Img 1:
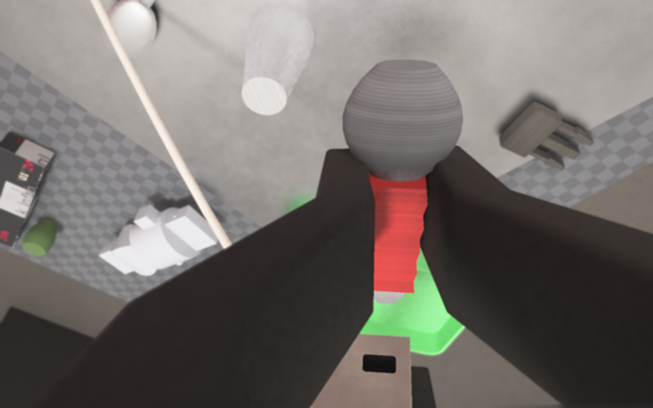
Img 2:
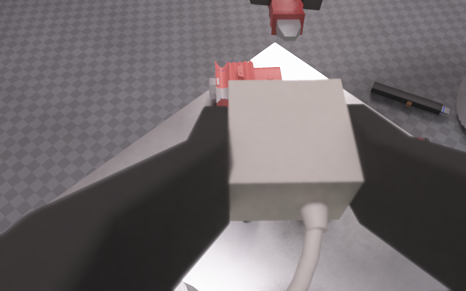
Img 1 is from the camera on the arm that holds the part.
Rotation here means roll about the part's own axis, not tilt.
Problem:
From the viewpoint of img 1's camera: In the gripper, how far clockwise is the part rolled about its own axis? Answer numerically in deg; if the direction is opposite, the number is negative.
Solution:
6
